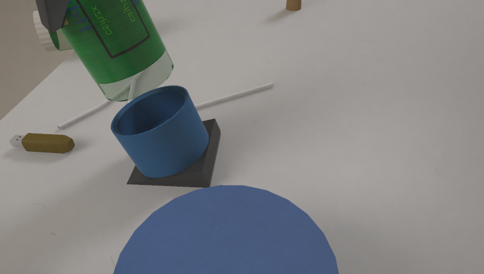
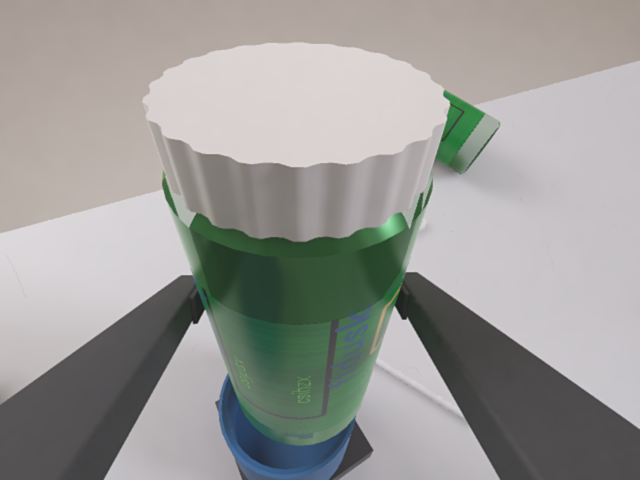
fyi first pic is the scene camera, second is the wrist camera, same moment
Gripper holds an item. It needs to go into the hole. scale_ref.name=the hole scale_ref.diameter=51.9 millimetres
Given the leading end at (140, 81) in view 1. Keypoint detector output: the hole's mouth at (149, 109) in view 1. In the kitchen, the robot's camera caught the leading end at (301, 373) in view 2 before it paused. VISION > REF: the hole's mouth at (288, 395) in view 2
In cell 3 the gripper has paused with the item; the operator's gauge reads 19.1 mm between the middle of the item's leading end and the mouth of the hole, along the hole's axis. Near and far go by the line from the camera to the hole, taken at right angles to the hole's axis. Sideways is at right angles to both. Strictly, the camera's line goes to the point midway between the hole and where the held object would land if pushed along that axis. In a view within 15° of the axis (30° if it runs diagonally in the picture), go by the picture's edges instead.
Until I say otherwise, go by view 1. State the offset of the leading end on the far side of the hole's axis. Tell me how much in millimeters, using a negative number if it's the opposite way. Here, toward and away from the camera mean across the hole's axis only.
4
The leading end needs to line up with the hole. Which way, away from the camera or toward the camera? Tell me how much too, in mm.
Toward, 4 mm
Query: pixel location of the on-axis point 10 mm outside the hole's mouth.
(142, 97)
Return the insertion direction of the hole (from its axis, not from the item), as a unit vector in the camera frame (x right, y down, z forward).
[0.31, 0.75, 0.59]
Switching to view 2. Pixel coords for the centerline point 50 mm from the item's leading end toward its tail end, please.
(301, 299)
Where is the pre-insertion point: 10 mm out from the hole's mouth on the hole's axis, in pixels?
(287, 386)
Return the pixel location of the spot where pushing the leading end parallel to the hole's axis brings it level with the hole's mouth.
(301, 392)
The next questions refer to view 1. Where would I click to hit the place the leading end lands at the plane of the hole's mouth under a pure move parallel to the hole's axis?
(153, 104)
